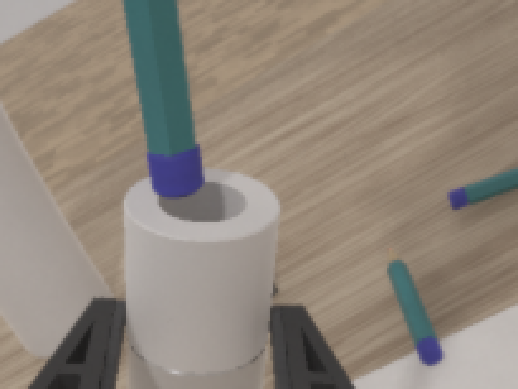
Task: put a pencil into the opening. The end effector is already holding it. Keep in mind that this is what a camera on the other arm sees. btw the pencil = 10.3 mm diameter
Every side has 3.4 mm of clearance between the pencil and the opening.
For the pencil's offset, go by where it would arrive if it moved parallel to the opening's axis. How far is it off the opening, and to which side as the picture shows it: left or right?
5 mm to the left
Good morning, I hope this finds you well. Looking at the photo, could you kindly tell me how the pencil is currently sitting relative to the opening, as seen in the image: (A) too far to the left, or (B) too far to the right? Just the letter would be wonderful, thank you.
A
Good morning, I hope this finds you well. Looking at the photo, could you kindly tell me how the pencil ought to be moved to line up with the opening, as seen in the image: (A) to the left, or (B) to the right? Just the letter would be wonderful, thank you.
B
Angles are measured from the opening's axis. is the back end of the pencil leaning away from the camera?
yes
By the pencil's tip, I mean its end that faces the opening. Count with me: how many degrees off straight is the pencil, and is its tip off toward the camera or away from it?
3 degrees, toward the camera.
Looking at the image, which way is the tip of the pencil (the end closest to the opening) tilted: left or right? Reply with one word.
right
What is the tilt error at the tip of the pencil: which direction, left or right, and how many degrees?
Right, 9°
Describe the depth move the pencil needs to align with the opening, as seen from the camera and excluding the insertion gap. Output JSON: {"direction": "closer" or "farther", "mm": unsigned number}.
{"direction": "closer", "mm": 3}
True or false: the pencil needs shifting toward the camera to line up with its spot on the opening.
True
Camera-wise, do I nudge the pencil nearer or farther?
nearer
